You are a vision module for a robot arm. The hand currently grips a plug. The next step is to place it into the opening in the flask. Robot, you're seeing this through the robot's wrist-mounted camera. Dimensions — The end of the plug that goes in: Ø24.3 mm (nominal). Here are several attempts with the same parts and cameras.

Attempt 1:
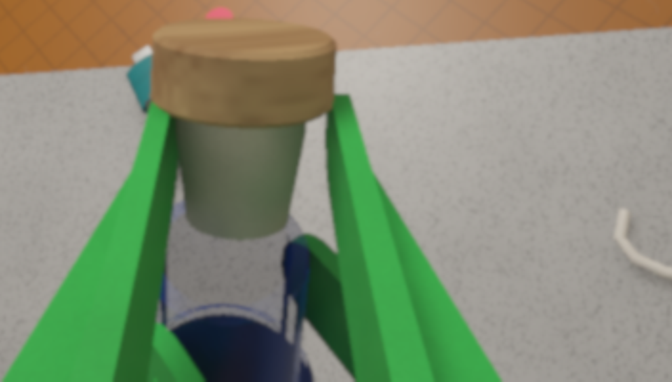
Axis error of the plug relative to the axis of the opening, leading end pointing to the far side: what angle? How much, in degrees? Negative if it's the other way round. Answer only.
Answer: -22.0
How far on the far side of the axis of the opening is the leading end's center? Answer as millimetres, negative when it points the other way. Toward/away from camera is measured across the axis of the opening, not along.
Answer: 1.4
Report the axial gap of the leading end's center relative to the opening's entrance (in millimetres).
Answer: 7.1

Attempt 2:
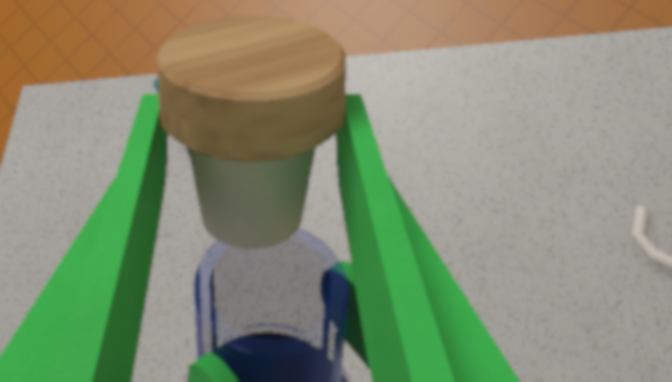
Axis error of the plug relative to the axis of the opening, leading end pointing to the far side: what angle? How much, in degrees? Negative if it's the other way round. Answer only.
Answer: -10.8
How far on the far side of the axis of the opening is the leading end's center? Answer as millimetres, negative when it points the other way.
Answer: -1.0
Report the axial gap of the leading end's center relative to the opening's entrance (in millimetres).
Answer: 19.7

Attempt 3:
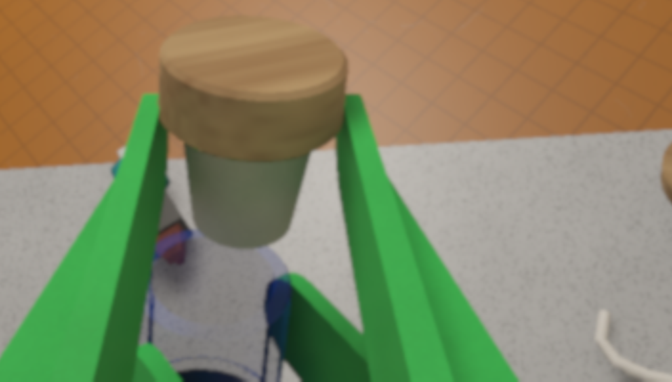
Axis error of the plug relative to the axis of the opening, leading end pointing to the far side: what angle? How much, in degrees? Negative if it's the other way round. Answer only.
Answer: 0.3
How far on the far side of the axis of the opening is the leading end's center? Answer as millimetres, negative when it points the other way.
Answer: -2.6
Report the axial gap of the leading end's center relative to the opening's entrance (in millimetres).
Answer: 16.7

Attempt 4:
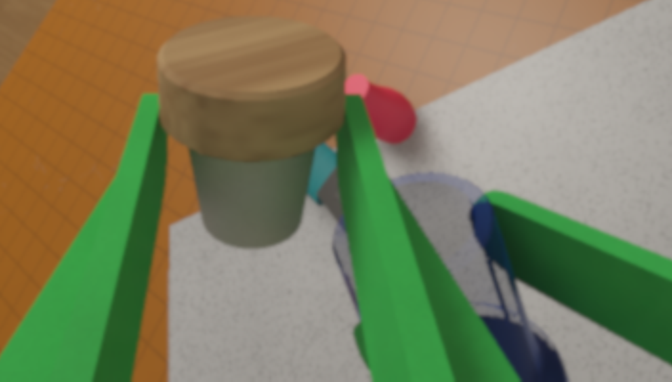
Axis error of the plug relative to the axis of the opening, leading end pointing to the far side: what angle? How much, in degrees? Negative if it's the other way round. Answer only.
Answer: 3.1
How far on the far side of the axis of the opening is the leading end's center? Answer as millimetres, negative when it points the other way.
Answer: 4.3
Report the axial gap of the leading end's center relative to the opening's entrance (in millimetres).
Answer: 11.7

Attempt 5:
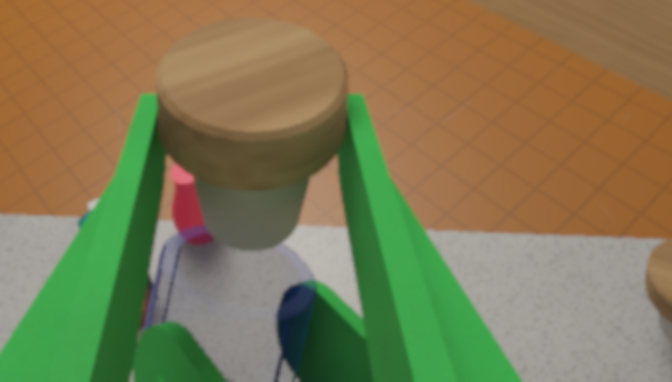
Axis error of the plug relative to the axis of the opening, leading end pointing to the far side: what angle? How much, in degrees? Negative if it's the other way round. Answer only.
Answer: 21.4
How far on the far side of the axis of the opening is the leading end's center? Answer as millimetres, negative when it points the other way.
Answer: 0.4
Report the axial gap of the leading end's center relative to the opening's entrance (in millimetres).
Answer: 11.7

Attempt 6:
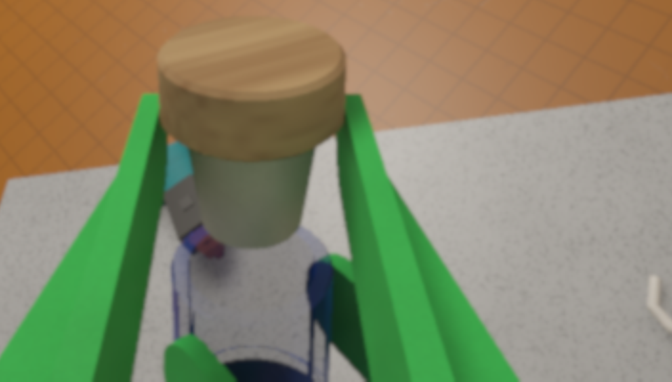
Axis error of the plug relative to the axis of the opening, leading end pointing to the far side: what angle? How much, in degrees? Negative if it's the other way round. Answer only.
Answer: 0.0
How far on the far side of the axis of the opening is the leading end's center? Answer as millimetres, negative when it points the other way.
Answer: 0.0
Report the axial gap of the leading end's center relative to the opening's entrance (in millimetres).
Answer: 10.8

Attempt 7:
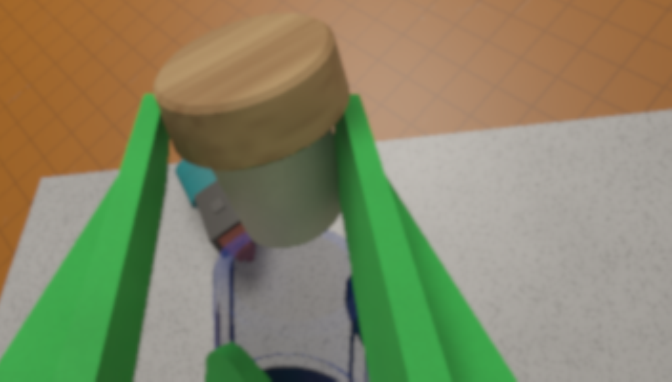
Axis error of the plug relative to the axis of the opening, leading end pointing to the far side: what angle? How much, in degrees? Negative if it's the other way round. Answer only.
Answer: 2.0
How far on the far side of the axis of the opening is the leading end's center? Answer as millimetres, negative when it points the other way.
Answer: 0.1
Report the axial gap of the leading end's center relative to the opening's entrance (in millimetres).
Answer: 13.6

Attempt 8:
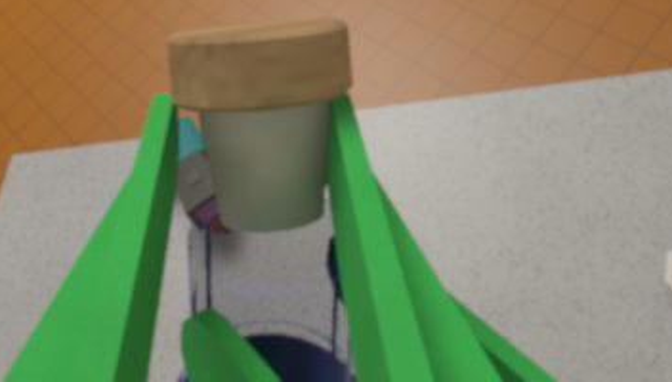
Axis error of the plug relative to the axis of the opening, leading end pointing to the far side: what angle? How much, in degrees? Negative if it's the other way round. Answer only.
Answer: -20.3
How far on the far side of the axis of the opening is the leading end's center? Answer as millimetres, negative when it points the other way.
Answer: 0.0
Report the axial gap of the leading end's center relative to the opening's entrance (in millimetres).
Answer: 4.3
